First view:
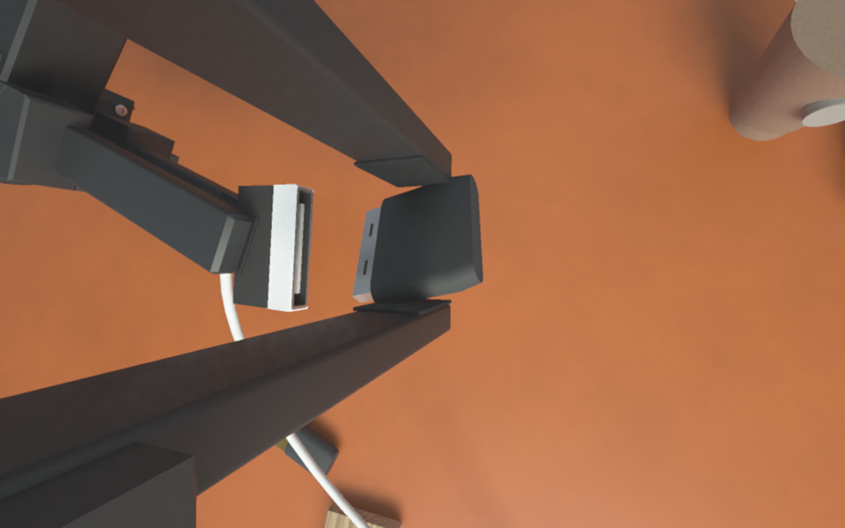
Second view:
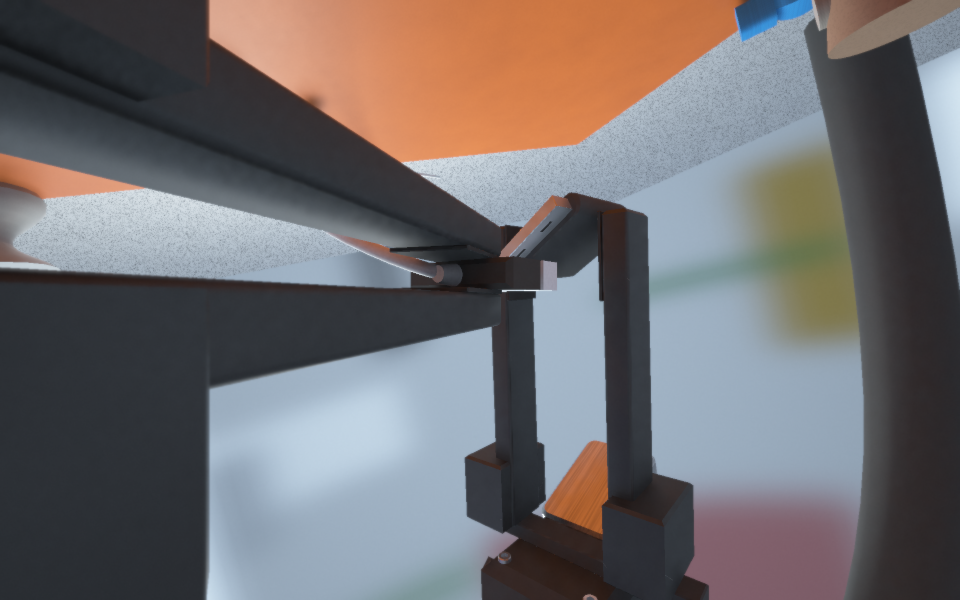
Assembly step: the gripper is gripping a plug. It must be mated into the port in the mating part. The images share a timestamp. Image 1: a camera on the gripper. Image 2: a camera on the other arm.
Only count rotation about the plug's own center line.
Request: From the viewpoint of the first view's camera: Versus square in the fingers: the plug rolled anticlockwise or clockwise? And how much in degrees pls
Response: 31° clockwise
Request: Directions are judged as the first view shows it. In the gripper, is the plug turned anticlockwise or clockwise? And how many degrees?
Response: 31° clockwise
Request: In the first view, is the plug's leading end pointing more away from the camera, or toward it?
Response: away
